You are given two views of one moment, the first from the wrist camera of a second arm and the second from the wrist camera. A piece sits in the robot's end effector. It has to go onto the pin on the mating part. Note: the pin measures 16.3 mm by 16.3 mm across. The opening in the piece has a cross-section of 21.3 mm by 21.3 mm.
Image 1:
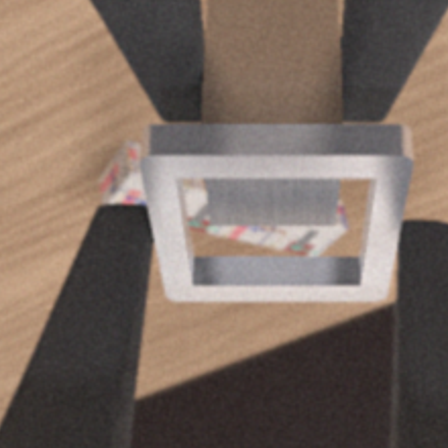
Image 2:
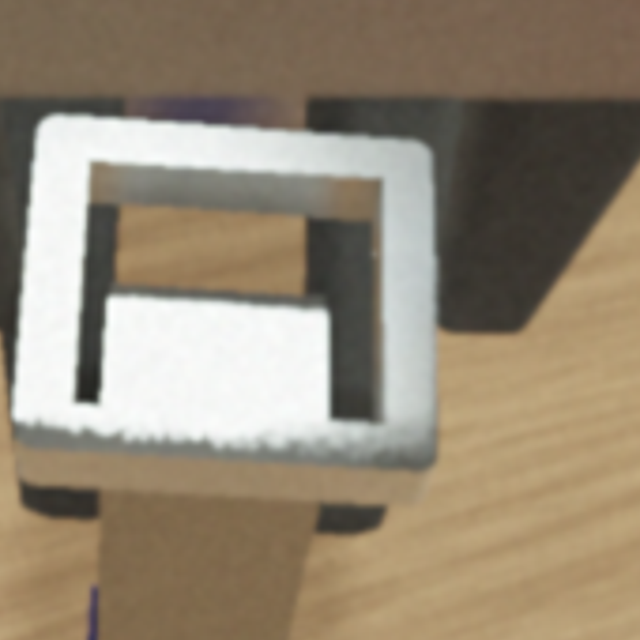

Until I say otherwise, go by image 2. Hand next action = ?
It's lined up and straight, so slide it straight on.
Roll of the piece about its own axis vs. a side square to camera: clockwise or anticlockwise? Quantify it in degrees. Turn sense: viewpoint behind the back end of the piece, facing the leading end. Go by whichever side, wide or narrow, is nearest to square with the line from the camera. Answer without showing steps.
Anticlockwise, 4°
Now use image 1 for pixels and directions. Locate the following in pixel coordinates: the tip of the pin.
(272, 186)
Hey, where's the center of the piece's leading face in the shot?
(276, 205)
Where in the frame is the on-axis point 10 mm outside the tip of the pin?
(272, 255)
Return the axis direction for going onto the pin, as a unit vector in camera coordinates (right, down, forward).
[0.00, -0.90, 0.43]
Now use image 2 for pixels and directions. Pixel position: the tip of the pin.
(216, 379)
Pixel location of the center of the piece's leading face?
(227, 329)
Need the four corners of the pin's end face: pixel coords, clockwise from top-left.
(111, 282), (326, 296), (325, 479), (99, 466)
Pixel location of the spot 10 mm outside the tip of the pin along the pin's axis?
(226, 288)
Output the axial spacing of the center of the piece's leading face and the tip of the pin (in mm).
3.9 mm
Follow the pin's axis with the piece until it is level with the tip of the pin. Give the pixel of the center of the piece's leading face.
(223, 363)
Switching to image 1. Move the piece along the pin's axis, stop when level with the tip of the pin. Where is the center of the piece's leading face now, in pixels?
(276, 179)
